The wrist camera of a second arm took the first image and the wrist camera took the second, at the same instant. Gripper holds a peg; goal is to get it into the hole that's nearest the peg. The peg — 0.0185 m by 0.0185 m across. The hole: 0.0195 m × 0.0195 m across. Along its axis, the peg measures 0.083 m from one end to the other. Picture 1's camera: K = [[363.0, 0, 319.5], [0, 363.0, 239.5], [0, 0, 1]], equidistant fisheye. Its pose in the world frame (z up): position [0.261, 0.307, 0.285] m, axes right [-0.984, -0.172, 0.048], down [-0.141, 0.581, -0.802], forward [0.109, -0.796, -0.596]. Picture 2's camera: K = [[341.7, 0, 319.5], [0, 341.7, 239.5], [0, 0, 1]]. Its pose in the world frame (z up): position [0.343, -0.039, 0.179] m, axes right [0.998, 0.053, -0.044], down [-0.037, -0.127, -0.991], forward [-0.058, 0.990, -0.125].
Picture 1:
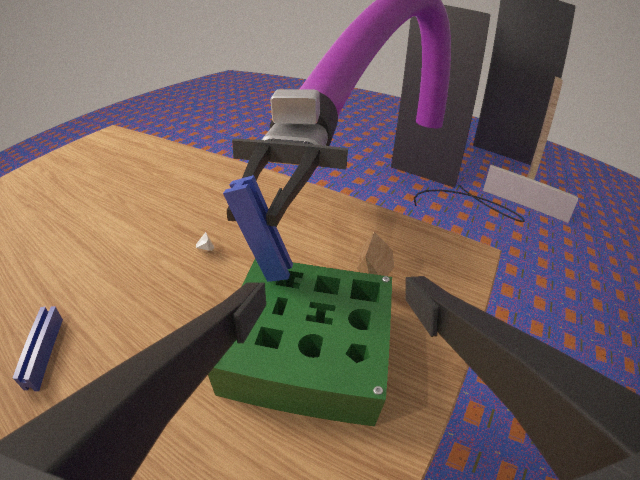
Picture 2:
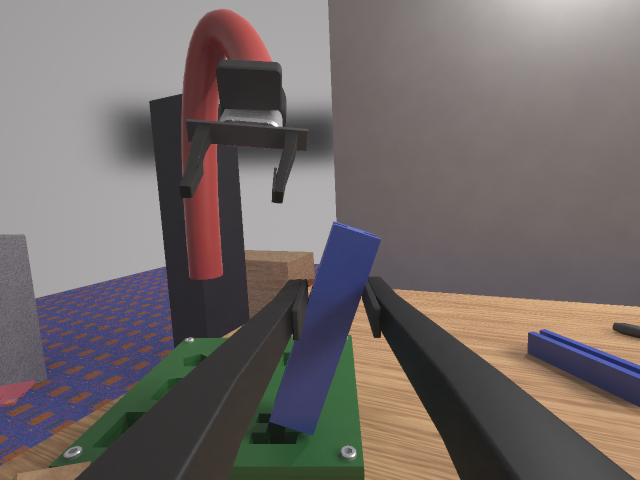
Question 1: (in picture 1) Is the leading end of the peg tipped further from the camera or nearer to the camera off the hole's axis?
Nearer

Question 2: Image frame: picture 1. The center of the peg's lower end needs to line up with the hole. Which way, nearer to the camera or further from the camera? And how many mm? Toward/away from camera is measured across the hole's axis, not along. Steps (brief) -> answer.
Picture 1: leading end at x=280, y=272, hole at x=289, y=278
Picture 2: leading end at x=293, y=414, hole at x=276, y=427
Let g be the gap along the axis, d the offset away from picture 1's camera, and s the offset to the right in picture 1
s ≈ -7.5 mm
In picture 1 it looks 5.0 mm out along the axis: 0.73 g + 0.68 d + 0.01 s = 5.0
In picture 2 it looks 3.9 mm out along the axis: 0.82 g - 0.58 d - 0.02 s = 3.9
Solving: g = 5.6 mm, d = 1.5 mm
Final answer: Nearer, 1.5 mm

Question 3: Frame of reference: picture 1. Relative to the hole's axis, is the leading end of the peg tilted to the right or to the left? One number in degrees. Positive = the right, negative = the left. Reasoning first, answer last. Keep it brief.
Leading end at x=280, y=272
50 mm back along its center line: x=256, y=222
If it were straight, that would be at x=279, y=221
The difference has a component of 23.2 px to the left
At about 1.36 px/mm, that's 23.2 / 1.36 = 17.1 mm
Its back end leans asin(17.1 / 50) = 20° that way, so its leading end points to the right
Final answer: 20

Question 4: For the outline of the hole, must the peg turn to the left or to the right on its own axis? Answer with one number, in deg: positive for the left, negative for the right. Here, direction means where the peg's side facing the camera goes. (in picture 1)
1

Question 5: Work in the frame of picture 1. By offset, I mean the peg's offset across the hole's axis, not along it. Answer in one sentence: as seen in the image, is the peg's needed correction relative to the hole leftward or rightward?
Its needed correction is rightward.

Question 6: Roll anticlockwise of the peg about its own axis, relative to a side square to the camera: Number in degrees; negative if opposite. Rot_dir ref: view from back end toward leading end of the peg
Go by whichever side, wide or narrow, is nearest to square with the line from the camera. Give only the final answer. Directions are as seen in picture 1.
-30

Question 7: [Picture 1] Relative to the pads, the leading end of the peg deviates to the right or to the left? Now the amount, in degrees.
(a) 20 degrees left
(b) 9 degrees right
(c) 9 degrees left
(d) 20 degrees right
d
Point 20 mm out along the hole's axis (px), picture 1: x=289, y=260
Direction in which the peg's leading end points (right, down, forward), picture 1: [0.30, 0.79, 0.54]
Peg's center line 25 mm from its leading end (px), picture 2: x=311, y=361
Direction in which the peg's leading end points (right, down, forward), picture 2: [-0.31, 0.94, 0.12]
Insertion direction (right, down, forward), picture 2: [0.04, 0.99, 0.13]
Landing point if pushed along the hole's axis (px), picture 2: x=294, y=426
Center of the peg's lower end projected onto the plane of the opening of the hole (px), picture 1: x=280, y=277
